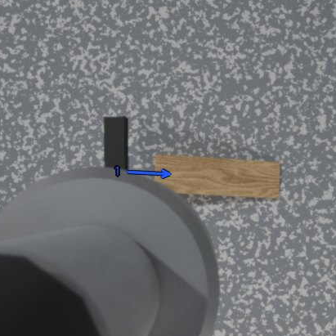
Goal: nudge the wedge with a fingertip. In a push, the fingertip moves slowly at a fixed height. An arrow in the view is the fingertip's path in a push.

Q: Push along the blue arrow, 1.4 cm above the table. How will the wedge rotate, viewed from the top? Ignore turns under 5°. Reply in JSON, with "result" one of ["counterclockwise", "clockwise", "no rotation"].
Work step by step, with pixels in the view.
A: The push goes from (128, 172) to (169, 174).
In the view, it goes mostly right.
The center of mass is at (202, 176).
The push's line passes through the center of mass.
Pushing right, through the center of mass, slides it with almost no turn.
Answer: {"result": "no rotation"}
